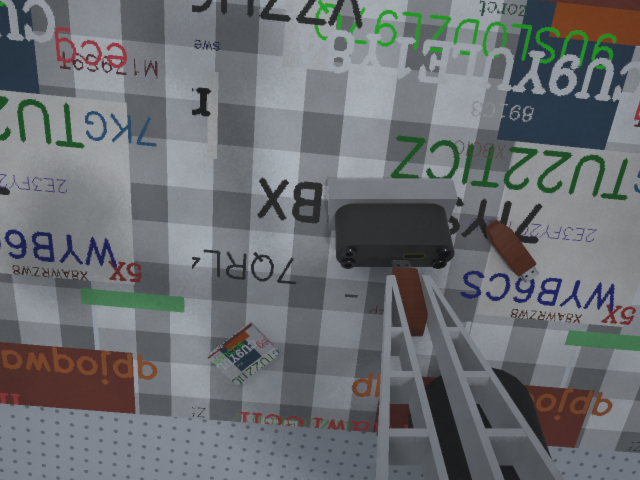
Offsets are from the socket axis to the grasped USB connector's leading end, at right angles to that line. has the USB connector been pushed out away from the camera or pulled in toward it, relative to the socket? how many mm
pulled in toward the camera, 1.8 mm
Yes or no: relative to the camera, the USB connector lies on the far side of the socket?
No
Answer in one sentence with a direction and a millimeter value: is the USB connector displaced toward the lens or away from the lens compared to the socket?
It is displaced 1.8 mm toward the lens.
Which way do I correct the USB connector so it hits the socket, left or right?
right
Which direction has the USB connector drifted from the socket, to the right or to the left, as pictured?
It has drifted to the left.
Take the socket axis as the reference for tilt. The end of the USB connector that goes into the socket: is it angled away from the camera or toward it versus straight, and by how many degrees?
Away from the camera, 11°
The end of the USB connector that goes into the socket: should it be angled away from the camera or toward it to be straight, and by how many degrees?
Toward the camera, 11°
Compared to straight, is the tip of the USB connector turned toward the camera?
No
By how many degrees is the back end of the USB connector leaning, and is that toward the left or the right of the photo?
3°, toward the right.
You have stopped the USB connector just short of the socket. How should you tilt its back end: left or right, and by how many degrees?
Left, 3°
